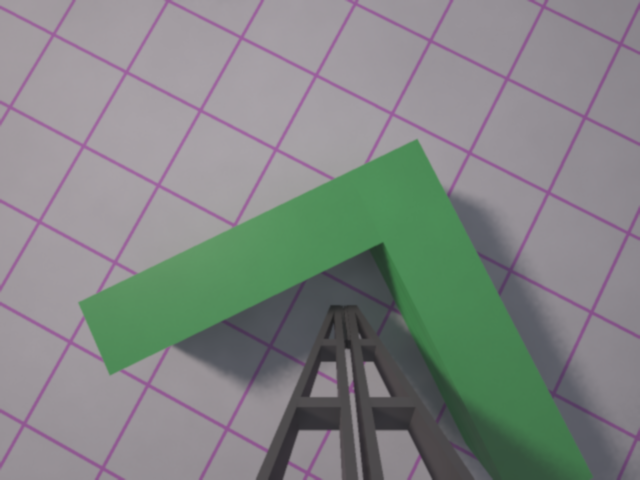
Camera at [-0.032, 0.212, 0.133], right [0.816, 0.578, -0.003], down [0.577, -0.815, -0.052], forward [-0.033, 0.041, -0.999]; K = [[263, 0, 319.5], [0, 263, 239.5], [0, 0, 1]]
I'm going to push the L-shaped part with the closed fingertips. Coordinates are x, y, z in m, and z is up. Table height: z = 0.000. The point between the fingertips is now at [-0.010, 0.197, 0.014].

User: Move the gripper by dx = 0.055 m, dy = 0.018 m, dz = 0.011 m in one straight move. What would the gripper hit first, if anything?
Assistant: The L-shaped part

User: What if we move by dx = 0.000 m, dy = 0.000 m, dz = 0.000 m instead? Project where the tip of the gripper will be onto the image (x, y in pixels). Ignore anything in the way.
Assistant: [343, 310]

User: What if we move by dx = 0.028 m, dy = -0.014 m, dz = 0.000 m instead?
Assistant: [377, 372]

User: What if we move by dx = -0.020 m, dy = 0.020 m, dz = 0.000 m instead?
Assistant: [332, 247]
